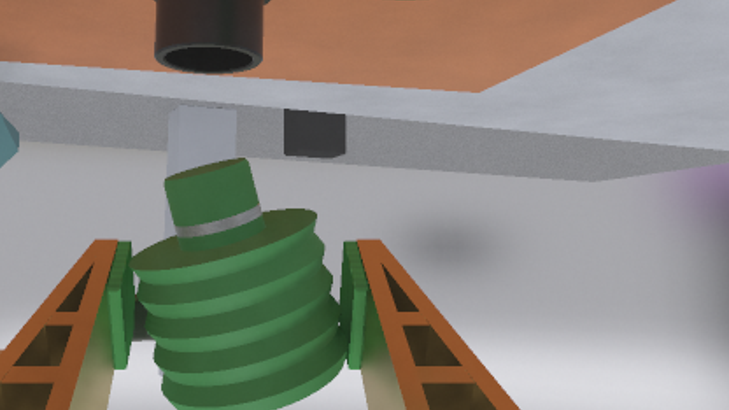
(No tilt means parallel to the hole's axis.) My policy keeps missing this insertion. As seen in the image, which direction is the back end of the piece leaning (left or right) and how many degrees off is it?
Right, 16 degrees
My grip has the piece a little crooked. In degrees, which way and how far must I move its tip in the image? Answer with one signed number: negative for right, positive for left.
-16°
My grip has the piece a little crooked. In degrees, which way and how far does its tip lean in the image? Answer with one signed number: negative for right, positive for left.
16°
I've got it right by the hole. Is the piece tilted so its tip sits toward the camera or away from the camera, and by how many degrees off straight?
Tip toward the camera, 14°
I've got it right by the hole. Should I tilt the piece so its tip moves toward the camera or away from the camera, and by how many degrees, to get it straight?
Tip away from the camera, 14°
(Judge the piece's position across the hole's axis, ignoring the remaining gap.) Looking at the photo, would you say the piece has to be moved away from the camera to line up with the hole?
Yes
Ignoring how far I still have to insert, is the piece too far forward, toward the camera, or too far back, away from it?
It's too far forward.
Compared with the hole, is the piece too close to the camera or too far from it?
Too close
